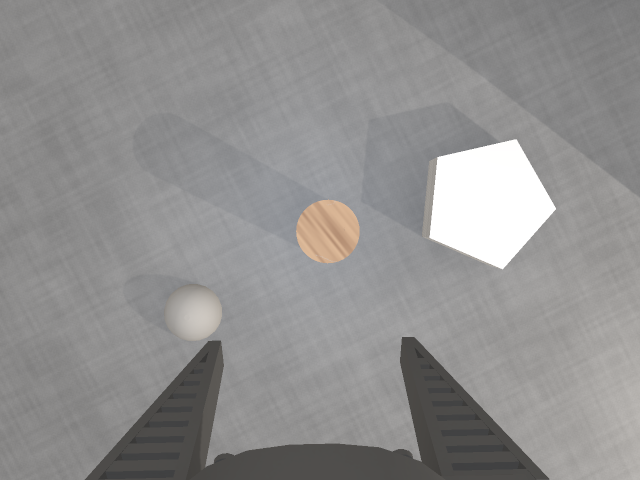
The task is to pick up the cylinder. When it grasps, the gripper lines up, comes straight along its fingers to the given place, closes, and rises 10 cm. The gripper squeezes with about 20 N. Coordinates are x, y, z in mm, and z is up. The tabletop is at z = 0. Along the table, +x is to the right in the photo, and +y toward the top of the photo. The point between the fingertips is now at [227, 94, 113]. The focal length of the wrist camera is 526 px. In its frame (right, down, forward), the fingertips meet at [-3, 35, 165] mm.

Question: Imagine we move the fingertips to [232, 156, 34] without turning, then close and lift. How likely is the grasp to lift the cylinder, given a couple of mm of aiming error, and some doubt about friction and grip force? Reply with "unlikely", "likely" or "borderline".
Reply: unlikely

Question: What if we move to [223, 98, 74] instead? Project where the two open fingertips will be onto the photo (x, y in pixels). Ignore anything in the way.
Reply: [229, 318] and [374, 316]

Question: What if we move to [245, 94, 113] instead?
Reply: [280, 352] and [458, 349]
